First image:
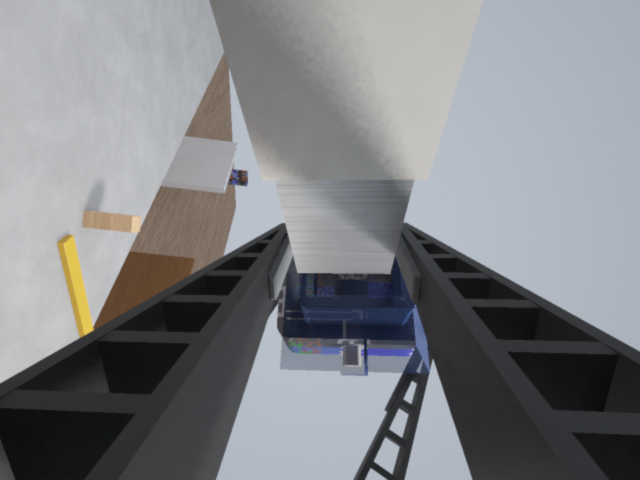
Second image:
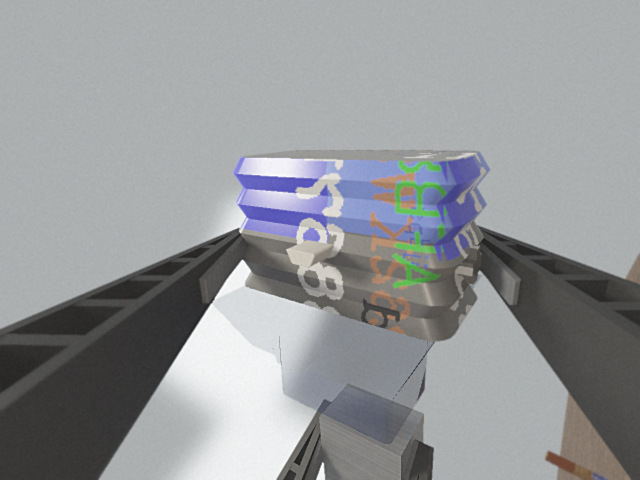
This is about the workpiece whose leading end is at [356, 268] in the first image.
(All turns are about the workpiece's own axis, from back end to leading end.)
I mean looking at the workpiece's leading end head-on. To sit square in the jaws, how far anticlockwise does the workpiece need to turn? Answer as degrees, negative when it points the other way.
-30

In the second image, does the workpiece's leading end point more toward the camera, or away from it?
Away

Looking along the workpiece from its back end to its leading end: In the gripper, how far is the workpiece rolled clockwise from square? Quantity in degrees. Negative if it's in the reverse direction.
30

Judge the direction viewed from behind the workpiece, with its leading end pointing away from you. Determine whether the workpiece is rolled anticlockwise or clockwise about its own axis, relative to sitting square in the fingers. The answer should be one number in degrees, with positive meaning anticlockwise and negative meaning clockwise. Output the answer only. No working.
-30
